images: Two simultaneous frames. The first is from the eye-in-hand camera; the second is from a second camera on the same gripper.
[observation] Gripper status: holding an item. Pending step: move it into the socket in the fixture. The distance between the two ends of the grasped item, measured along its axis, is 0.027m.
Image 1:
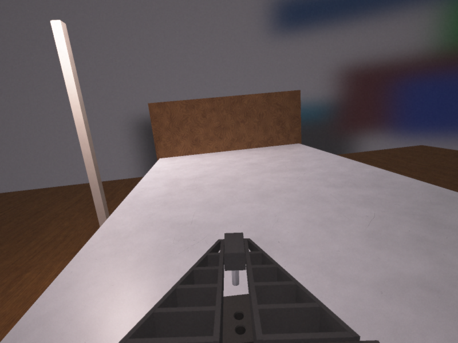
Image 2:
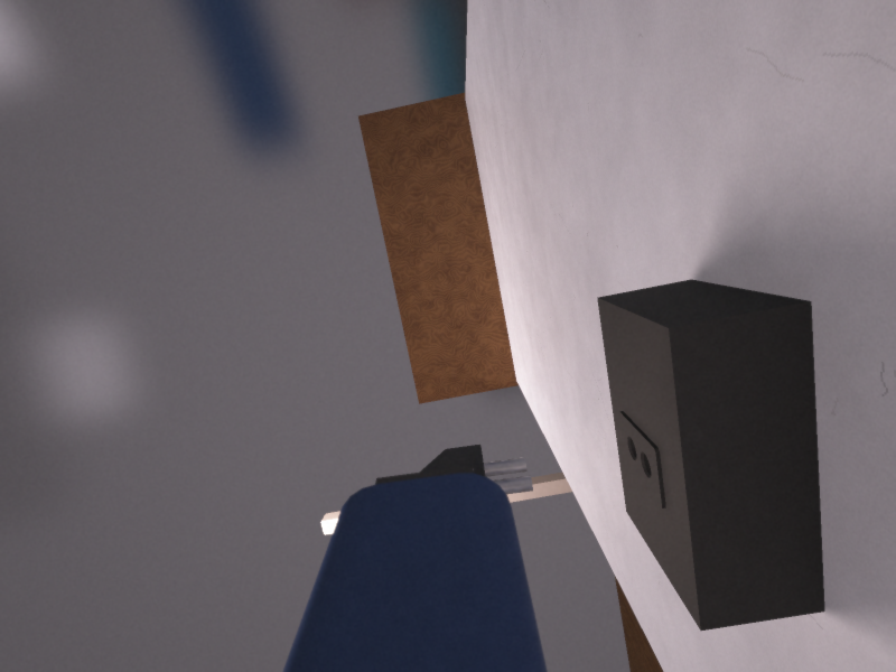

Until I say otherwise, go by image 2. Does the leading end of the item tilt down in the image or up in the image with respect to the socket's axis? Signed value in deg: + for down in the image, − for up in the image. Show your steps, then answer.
Leading end at (528, 473)
10 mm back along its center line: (498, 477)
If it were straight, that would be at (498, 478)
The difference has a component of 1.3 px up in the image
At about 3.14 px/mm, that's 1.3 / 3.14 = 0.4 mm
Its rear end leans asin(0.4 / 10) = 2° that way, so its leading end points down in the image
So: 2
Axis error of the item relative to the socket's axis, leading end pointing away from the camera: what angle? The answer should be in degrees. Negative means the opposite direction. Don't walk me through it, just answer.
2
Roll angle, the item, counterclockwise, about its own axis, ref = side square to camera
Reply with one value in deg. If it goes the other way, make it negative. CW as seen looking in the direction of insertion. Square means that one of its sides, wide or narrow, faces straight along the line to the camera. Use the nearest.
-31
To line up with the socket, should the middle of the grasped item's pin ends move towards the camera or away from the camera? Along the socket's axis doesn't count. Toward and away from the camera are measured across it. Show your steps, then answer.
Image 2: leading end at (528, 473), socket at (638, 456)
Image 1: leading end at (235, 277), socket at (239, 322)
Let g be the gap along the axis, d the offset away from image 2's camera, and s the offset downward in image 2
s ≈ -0.7 mm
In image 2 it looks 35.0 mm out along the axis: 0.97 g + 0.26 d = 35.0
In image 1 it looks 0.0 mm across the axis (right is positive): -0.49 d - 0.87 s = 0.0
Solving: g = 35.7 mm, d = 1.2 mm
So: towards
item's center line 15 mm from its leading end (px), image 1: (234, 257)
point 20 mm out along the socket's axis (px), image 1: (237, 298)
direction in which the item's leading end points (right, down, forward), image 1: [0.04, 0.97, 0.25]
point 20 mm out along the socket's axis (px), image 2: (577, 467)
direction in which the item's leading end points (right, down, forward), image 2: [0.99, -0.14, -0.04]
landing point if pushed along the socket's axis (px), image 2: (636, 454)
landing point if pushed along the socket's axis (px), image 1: (239, 320)
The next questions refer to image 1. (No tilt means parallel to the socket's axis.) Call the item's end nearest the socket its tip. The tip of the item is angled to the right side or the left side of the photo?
It is angled to the left side.
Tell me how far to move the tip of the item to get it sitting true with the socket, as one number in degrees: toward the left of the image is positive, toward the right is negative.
-3°
